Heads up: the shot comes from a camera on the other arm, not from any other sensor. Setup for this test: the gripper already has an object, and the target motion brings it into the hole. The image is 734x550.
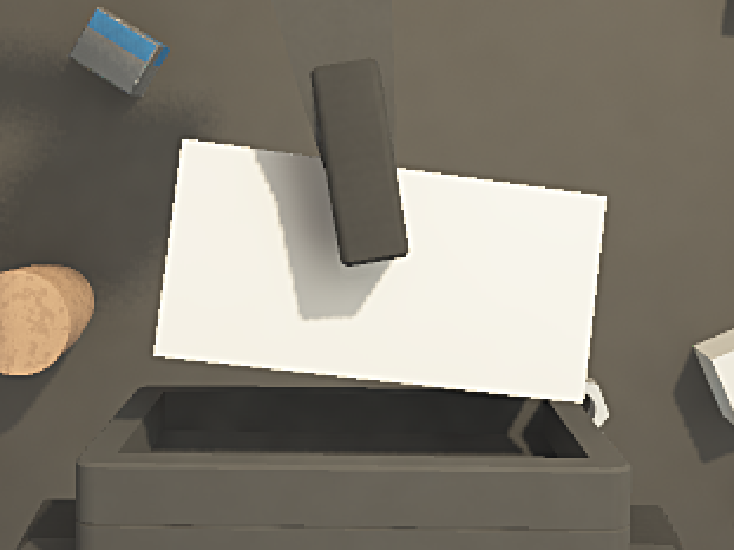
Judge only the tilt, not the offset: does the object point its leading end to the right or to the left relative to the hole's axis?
left
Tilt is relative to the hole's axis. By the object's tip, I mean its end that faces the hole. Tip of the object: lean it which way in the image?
Right
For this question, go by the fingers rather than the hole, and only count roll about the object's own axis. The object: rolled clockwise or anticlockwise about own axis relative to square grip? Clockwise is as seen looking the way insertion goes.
anticlockwise
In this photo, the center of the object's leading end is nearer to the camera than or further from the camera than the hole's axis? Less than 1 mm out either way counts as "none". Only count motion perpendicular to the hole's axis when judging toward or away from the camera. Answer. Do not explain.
further
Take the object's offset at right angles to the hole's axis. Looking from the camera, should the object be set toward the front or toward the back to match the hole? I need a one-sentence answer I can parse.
It should be set toward the front.
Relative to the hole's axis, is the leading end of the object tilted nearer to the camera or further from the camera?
nearer
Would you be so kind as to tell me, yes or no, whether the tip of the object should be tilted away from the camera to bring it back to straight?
Yes
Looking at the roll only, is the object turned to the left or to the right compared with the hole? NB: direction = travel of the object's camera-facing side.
right
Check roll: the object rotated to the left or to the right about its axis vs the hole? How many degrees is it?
7.6° right
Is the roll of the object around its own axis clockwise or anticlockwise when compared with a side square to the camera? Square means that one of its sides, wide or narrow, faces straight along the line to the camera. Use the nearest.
anticlockwise
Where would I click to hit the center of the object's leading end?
(357, 365)
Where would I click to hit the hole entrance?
(353, 421)
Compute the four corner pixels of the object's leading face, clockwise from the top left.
(162, 333), (516, 373), (583, 403), (153, 356)
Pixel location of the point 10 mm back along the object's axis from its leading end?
(367, 282)
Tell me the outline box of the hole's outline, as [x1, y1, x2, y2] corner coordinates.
[117, 391, 589, 457]
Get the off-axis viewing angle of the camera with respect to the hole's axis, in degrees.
75.6
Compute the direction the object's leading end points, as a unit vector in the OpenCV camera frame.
[-0.12, 0.99, -0.05]
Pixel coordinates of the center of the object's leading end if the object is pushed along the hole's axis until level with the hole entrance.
(356, 407)
